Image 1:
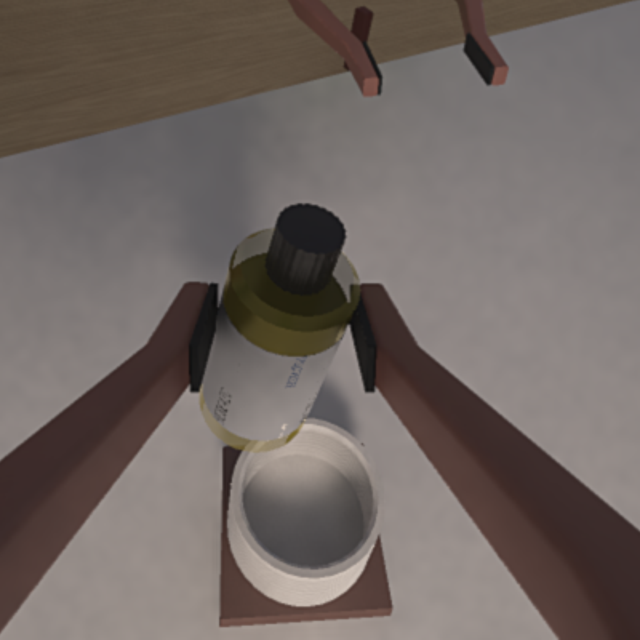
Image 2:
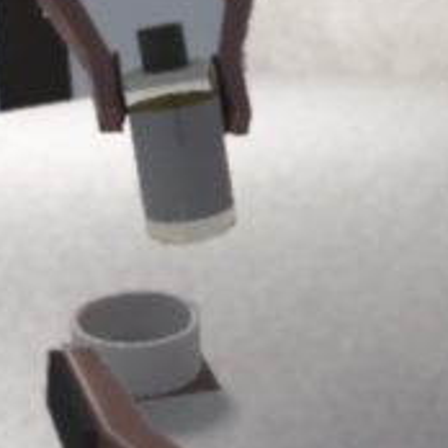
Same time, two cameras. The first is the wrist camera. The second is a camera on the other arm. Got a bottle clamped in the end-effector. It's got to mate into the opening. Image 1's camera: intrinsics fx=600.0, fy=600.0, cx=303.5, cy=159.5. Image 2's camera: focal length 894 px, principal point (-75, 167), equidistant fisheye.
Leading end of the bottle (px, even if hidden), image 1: (253, 401)
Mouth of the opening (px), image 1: (308, 489)
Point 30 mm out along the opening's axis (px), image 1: (324, 429)
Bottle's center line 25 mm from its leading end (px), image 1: (272, 343)
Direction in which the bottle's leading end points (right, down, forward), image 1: [-0.23, 0.78, 0.59]
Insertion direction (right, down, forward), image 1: [-0.13, 0.81, 0.57]
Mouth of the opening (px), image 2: (135, 316)
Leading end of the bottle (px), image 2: (192, 231)
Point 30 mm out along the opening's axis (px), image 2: (131, 228)
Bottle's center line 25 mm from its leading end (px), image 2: (180, 152)
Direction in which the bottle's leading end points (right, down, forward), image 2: [0.22, 0.96, 0.19]
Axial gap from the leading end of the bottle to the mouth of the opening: 29.7 mm
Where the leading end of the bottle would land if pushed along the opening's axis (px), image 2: (194, 319)
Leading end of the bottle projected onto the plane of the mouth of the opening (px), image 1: (244, 462)

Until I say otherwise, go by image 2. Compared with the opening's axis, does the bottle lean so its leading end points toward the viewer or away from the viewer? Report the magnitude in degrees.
1 degree toward

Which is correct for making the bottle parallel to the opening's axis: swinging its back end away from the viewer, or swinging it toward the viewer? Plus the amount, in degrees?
1 degree toward

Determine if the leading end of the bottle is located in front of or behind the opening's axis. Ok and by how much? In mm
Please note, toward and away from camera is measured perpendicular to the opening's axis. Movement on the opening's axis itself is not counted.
4.4 mm in front

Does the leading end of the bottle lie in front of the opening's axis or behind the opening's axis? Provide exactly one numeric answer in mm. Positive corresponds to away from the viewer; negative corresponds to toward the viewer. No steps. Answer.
-4.4

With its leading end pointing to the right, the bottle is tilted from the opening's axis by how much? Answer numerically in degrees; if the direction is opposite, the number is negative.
6

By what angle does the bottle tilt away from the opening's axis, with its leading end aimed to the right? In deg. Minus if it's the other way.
6

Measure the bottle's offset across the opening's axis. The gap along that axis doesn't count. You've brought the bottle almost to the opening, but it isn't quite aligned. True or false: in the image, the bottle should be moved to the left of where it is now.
True

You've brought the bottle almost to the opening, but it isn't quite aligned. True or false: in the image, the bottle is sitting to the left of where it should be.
False

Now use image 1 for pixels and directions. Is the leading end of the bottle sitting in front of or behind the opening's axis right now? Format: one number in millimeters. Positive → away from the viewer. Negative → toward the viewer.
3.4

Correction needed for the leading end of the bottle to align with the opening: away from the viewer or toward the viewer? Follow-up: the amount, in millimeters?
3.4 mm toward
